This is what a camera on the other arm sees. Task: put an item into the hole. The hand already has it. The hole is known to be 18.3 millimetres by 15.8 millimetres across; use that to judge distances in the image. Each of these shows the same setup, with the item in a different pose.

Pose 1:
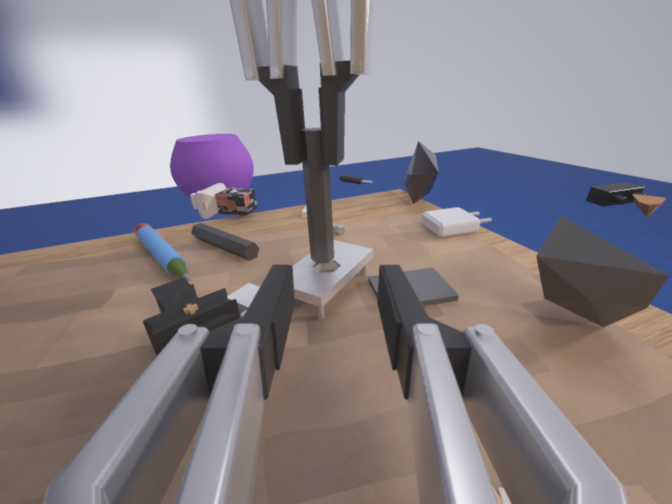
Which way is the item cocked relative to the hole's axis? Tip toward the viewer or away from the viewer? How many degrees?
0.0°
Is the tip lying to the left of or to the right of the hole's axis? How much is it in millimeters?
Left, 2 mm
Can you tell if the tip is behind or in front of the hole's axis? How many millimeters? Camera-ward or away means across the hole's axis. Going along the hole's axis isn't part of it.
Behind, 6 mm
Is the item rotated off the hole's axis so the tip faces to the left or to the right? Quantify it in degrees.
0.0°
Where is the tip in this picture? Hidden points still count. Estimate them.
(322, 258)
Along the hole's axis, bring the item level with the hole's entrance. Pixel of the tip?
(322, 261)
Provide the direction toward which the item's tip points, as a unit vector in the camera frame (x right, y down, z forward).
[0.04, 0.89, 0.46]

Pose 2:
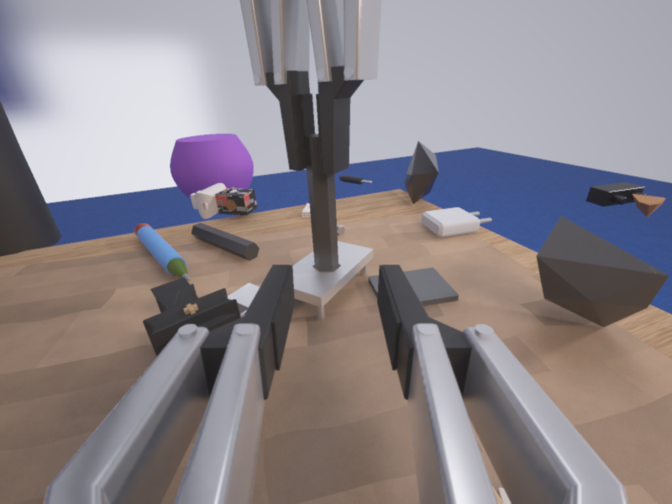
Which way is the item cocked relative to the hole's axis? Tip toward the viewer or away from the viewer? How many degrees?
0.0°
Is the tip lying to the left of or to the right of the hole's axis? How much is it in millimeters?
0 mm
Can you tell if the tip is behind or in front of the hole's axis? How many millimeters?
0 mm
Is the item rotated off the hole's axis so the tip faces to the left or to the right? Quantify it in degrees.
0.0°
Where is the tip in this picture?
(326, 265)
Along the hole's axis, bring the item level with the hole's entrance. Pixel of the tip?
(326, 265)
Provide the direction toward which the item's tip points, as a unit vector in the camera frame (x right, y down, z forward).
[0.04, 0.89, 0.46]

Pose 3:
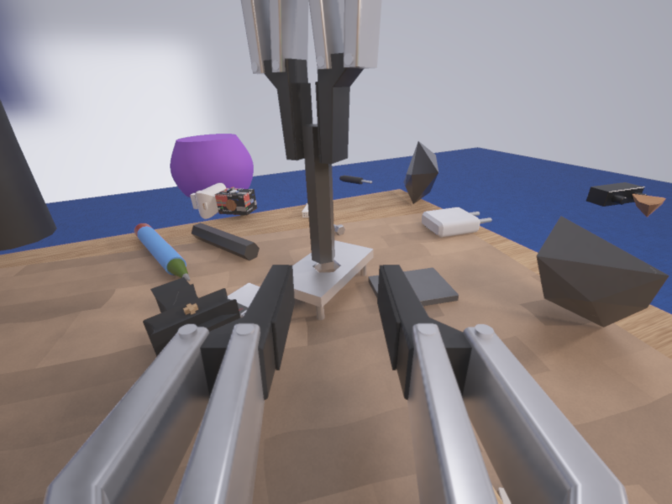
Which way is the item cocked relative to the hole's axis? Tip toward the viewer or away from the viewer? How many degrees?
Toward, 0.1°
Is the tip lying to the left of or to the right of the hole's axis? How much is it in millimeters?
Left, 2 mm
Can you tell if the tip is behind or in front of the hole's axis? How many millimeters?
Behind, 1 mm
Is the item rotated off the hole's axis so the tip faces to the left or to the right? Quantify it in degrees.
Left, 0.8°
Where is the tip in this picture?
(323, 258)
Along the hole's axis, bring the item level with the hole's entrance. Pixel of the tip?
(324, 265)
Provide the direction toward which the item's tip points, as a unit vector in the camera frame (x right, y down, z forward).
[0.03, 0.89, 0.45]

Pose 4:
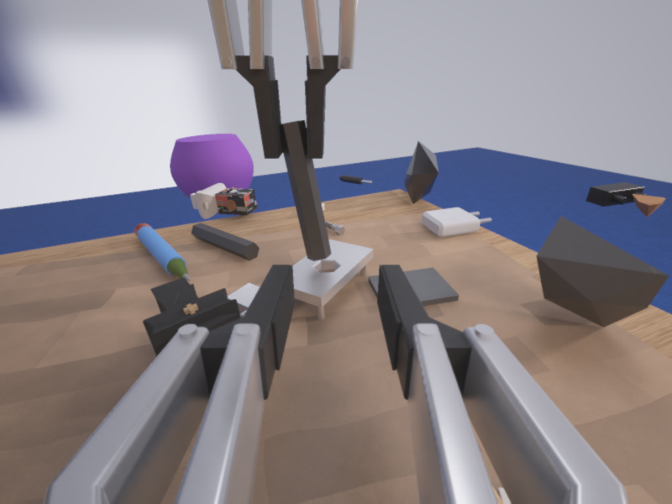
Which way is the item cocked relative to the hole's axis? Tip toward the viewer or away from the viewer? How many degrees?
Toward, 7.2°
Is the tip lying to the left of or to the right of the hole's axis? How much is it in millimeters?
Left, 4 mm
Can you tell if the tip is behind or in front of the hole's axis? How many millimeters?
0 mm
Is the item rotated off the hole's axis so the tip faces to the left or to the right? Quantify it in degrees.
Right, 7.3°
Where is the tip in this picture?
(319, 256)
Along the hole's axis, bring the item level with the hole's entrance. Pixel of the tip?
(320, 266)
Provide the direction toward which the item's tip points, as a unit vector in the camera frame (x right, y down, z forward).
[0.18, 0.92, 0.34]

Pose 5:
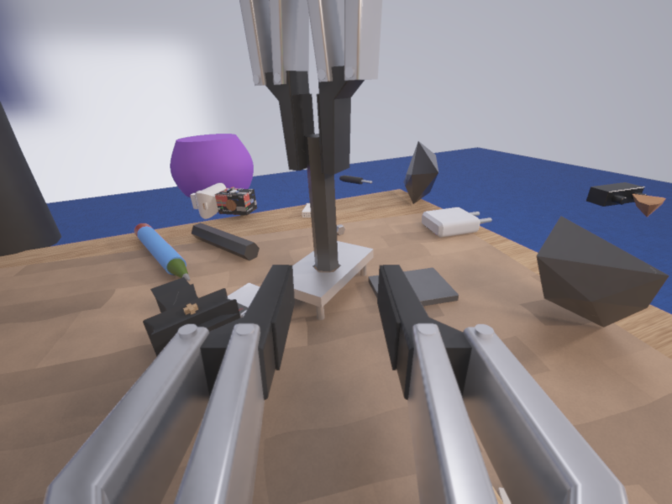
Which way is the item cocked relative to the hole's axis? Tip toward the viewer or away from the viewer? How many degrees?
0.0°
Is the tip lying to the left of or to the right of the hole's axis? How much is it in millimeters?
0 mm
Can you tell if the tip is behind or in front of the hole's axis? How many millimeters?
0 mm
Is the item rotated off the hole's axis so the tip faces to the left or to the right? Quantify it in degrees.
0.0°
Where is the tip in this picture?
(326, 265)
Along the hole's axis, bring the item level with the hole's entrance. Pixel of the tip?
(326, 266)
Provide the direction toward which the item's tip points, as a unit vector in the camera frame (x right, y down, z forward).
[0.04, 0.89, 0.46]

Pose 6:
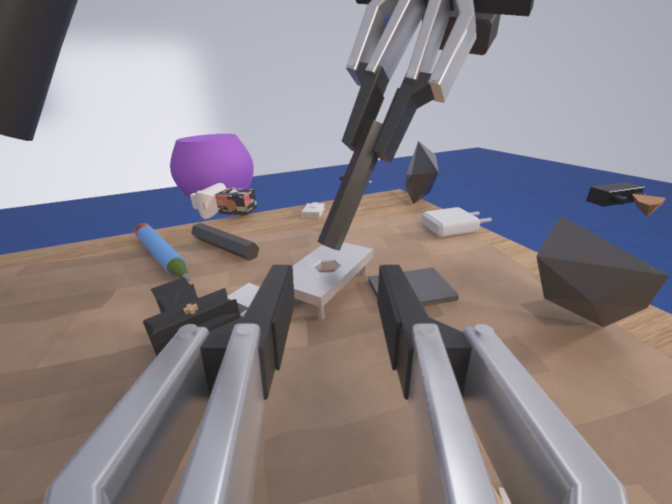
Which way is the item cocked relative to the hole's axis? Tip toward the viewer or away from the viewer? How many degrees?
Toward, 19.5°
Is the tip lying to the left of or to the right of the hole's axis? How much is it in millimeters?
Right, 2 mm
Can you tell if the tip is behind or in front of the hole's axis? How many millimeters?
Behind, 3 mm
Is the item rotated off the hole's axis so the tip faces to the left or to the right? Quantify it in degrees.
Left, 25.8°
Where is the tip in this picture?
(328, 246)
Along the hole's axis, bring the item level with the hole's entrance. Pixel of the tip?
(329, 263)
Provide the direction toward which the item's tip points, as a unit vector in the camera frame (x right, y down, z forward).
[-0.38, 0.92, 0.11]

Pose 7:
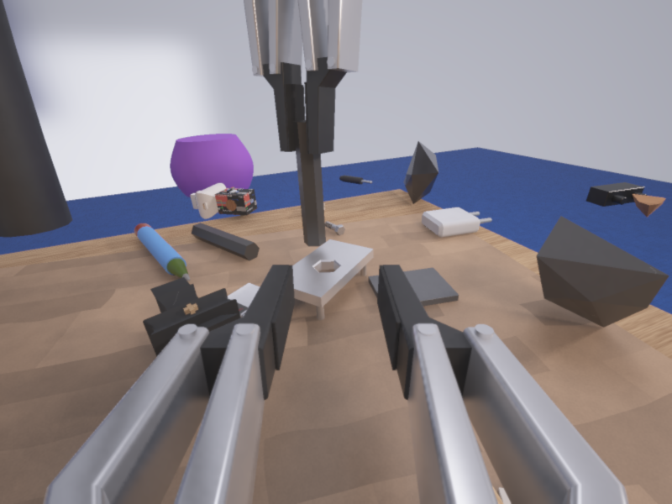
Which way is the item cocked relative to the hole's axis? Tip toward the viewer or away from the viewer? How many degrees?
Toward, 0.5°
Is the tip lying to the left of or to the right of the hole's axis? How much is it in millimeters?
Left, 7 mm
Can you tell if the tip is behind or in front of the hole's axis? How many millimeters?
Behind, 28 mm
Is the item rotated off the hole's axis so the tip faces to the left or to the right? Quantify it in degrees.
Left, 0.3°
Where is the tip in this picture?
(315, 242)
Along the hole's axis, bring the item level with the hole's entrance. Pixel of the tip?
(315, 248)
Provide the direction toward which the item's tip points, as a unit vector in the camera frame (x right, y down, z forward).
[0.04, 0.89, 0.45]

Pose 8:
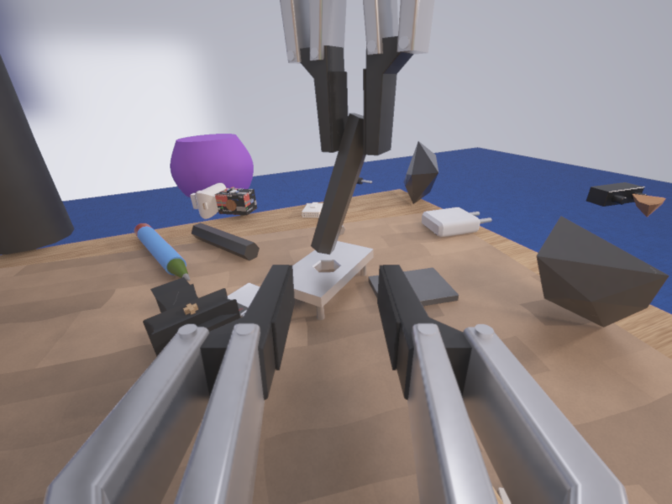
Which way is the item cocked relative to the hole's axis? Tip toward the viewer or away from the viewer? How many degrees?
Away, 4.4°
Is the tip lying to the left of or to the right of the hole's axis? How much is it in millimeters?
Left, 2 mm
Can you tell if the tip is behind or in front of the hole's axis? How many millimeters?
Behind, 1 mm
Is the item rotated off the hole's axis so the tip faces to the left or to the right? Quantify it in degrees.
Left, 18.7°
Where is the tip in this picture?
(322, 248)
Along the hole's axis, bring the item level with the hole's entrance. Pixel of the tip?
(323, 265)
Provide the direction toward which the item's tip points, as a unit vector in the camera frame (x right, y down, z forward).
[-0.28, 0.83, 0.48]
